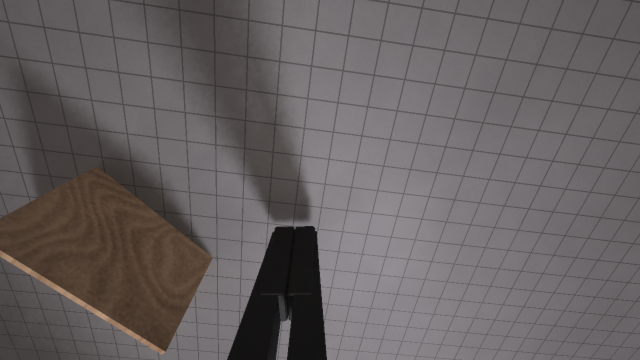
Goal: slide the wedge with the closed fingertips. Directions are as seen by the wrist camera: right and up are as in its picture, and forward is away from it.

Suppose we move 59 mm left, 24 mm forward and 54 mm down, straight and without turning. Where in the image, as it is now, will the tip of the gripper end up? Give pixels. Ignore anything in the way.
(175, 340)

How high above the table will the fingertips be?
8 mm

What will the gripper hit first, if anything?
Nothing
